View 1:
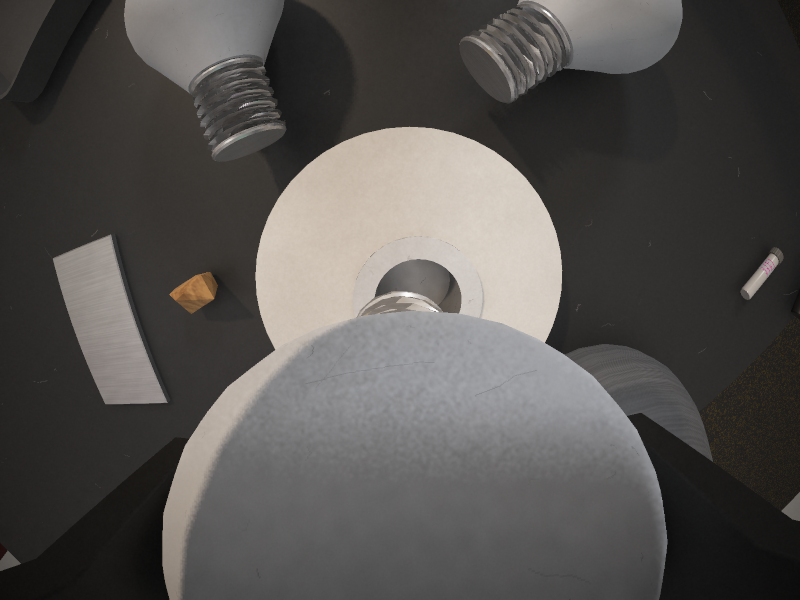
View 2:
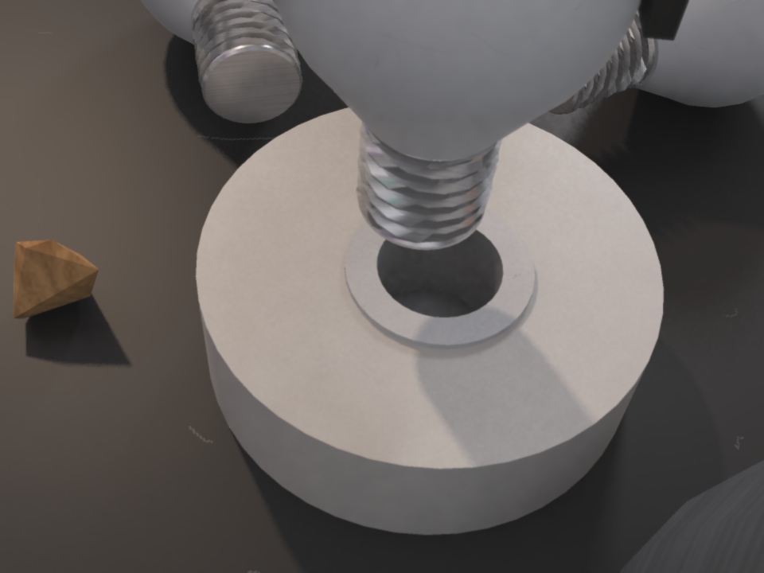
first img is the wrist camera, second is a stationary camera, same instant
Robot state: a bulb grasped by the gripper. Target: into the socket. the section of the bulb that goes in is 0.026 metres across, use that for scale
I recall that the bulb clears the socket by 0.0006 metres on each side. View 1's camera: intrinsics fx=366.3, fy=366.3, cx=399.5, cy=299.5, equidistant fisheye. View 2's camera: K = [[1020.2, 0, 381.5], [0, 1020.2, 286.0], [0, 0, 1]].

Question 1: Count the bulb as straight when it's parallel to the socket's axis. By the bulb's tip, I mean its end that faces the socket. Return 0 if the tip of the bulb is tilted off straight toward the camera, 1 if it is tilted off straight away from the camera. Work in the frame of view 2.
1
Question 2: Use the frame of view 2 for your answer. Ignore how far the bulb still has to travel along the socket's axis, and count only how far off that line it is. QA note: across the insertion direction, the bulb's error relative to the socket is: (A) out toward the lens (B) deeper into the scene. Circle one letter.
A
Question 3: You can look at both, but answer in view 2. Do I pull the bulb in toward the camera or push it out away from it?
Push it out away from the camera, 2.1 mm.
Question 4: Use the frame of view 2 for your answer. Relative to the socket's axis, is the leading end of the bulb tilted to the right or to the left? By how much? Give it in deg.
Left, 1 degree
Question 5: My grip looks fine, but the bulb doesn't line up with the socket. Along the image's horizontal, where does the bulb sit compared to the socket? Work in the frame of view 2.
To the left of it.
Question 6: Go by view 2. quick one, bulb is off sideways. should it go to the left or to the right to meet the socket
to the right
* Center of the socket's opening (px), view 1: (418,302)
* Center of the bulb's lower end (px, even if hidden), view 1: (401,336)
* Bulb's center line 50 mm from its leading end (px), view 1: (410,490)
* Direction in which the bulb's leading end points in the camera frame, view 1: [-0.02, -0.34, 0.94]
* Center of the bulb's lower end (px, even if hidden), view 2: (421,201)
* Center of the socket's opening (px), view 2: (440,266)
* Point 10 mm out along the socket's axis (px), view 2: (444,235)
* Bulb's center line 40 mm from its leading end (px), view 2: (443,43)
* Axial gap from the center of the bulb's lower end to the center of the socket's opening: 21.7 mm
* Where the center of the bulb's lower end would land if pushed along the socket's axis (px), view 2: (413,270)
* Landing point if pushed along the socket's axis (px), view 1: (400,308)
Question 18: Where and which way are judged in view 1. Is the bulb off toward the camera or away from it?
away
